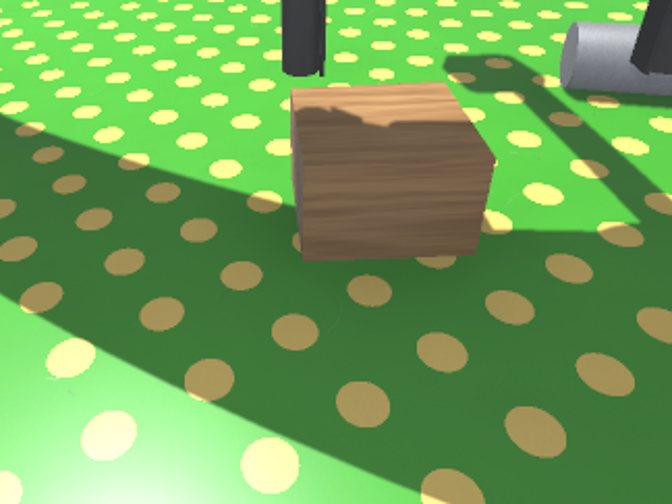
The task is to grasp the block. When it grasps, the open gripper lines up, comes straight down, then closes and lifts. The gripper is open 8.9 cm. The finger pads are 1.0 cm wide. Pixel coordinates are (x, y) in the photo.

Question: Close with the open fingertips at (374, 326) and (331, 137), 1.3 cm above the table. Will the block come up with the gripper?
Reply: Yes
